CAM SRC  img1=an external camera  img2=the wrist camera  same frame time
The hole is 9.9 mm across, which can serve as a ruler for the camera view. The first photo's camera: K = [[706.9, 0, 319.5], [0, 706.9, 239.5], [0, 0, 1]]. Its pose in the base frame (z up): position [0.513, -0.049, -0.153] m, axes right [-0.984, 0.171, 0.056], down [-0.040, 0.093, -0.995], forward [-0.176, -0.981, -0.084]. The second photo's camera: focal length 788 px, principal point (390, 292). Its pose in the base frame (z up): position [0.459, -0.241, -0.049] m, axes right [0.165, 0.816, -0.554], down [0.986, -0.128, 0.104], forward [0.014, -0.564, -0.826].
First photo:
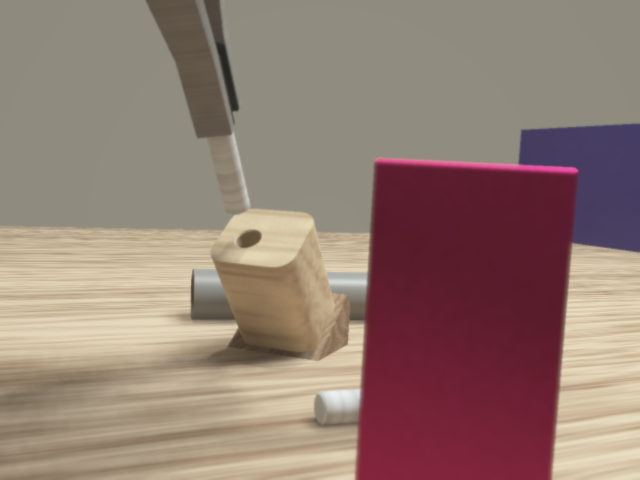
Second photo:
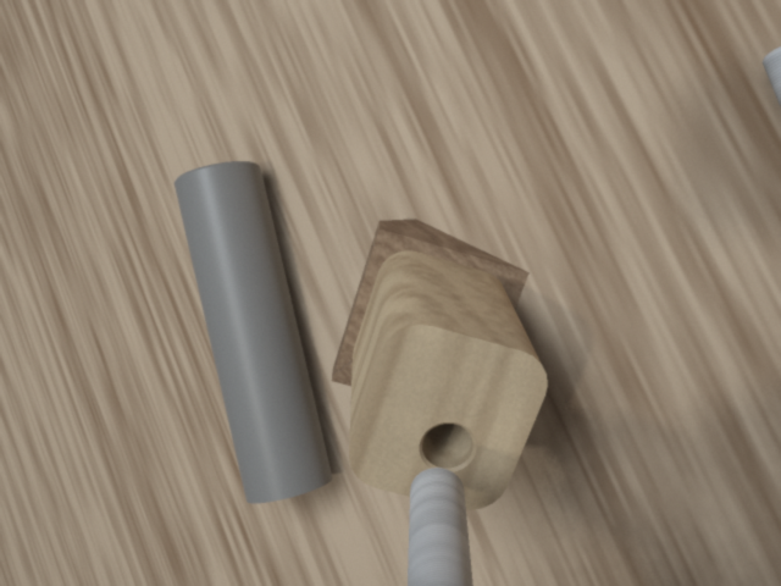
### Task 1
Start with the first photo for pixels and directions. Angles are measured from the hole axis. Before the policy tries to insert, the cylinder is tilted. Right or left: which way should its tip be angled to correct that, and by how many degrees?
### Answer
Right, 4.1 degrees
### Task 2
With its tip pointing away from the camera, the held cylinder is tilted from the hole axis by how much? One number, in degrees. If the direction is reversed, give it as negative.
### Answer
-2.9
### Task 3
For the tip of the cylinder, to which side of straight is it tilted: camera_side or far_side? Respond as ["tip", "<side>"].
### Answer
["tip", "camera_side"]
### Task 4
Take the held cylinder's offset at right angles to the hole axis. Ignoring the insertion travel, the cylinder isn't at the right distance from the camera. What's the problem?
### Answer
It's too far from the camera.
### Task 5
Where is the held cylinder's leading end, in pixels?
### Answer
(237, 208)
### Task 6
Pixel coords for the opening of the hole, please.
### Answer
(247, 238)
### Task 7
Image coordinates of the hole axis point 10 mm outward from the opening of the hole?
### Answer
(241, 218)
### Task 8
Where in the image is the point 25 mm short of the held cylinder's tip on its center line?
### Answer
(223, 150)
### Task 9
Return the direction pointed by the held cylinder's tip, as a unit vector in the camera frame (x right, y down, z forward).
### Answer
[0.13, 0.81, 0.58]
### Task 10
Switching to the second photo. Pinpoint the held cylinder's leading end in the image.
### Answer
(437, 490)
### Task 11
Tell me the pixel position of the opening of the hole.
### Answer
(447, 447)
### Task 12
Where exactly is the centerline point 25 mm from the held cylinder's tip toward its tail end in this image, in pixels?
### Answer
(440, 579)
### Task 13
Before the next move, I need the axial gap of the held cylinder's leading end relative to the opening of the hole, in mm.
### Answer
12.4 mm
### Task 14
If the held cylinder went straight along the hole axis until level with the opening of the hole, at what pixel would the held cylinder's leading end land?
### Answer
(431, 453)
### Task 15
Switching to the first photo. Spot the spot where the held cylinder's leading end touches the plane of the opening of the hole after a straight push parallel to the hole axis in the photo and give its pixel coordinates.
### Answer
(246, 233)
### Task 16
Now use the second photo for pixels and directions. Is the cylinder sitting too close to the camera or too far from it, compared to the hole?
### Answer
Too far
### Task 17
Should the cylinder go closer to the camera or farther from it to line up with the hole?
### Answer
Closer
